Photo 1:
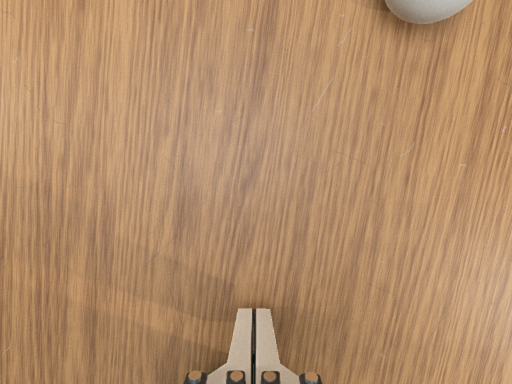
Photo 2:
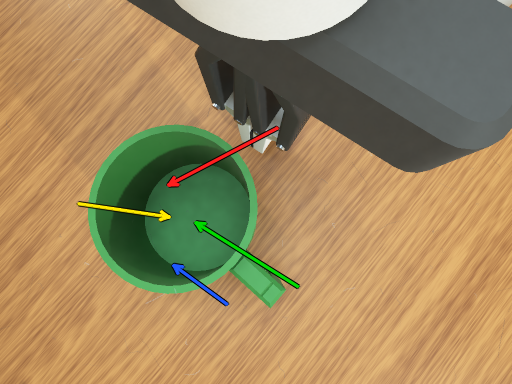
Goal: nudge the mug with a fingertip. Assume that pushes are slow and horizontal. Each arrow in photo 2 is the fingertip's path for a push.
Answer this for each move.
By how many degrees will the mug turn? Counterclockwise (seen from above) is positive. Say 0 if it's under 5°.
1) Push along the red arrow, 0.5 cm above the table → 38
